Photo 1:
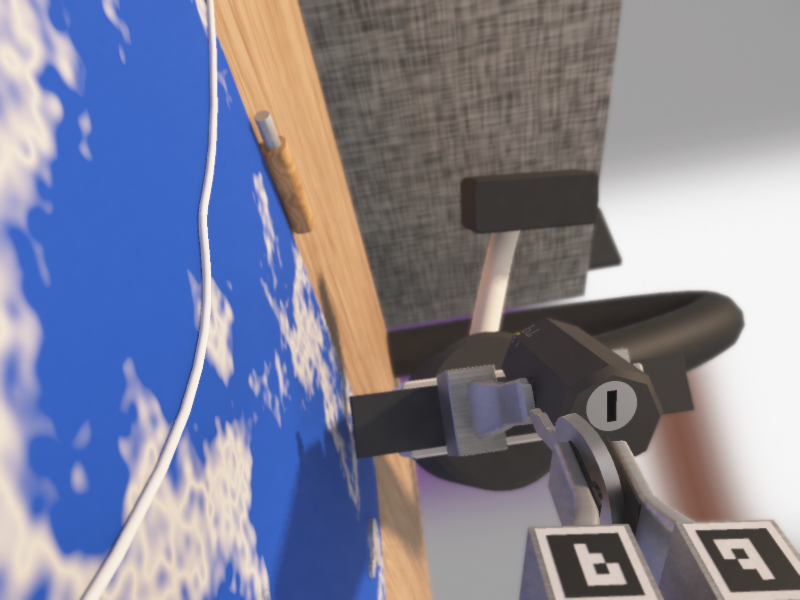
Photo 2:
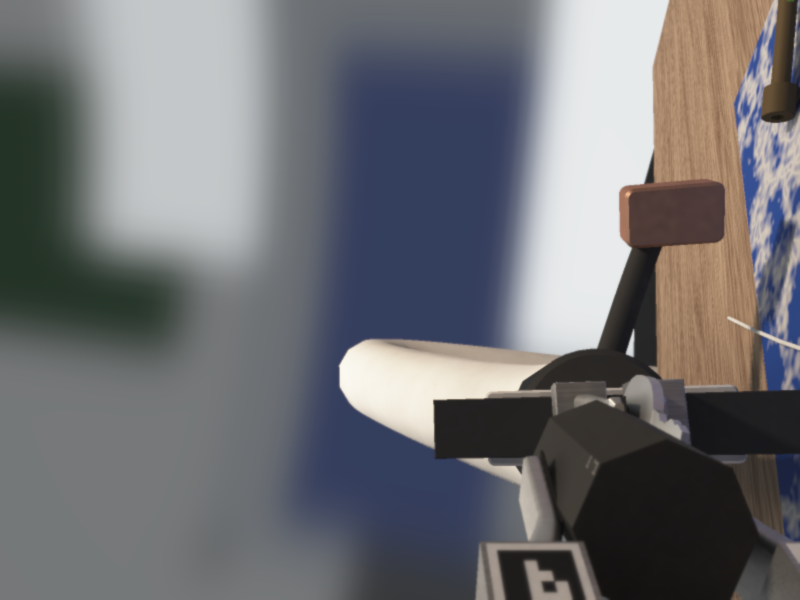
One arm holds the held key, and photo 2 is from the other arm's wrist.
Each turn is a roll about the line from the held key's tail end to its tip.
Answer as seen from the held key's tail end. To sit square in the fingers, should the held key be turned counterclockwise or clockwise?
Clockwise

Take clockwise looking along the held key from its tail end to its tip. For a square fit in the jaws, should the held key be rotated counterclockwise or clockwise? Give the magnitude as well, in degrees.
14° clockwise

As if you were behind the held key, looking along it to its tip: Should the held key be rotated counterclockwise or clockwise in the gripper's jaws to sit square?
Clockwise
